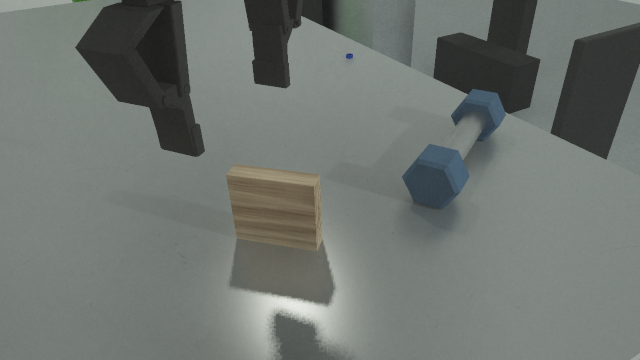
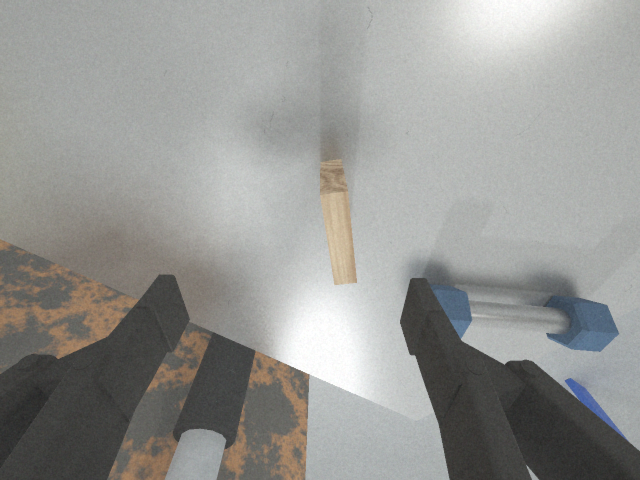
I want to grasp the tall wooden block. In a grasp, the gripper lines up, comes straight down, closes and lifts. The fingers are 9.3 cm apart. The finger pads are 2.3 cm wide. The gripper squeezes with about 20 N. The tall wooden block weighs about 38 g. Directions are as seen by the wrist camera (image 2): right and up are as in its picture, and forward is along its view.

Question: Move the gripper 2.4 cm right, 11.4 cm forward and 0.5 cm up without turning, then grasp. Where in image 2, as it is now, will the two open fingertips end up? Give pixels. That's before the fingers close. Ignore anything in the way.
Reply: (280, 262) and (391, 264)

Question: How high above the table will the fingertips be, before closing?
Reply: 1.9 cm

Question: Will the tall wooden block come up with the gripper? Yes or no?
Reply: No
